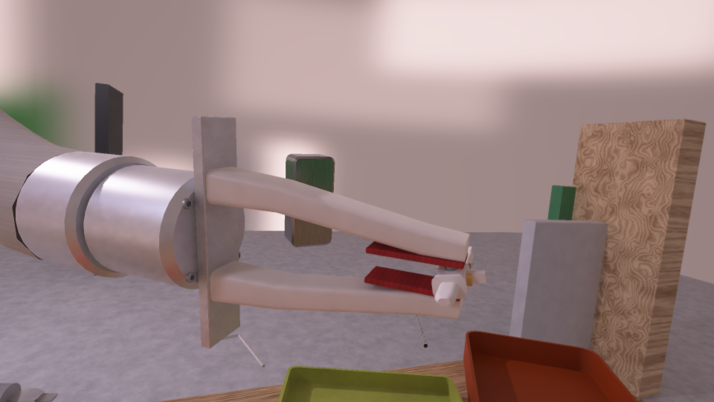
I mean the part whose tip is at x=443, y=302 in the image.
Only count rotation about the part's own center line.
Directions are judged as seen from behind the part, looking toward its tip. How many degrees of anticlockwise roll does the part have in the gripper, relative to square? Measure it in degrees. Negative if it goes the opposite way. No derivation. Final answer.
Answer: -12
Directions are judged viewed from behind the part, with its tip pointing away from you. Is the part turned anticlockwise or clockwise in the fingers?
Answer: clockwise
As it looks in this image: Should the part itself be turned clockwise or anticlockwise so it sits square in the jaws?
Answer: clockwise
